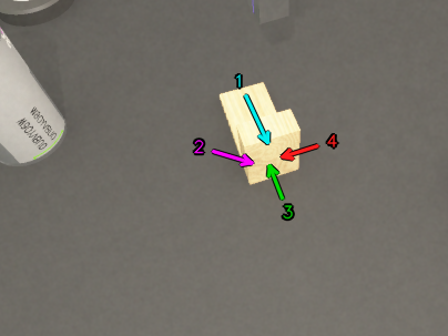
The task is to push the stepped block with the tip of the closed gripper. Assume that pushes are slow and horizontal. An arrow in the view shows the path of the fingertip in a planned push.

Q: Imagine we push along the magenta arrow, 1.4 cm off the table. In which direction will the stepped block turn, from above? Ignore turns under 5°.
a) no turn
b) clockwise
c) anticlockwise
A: c
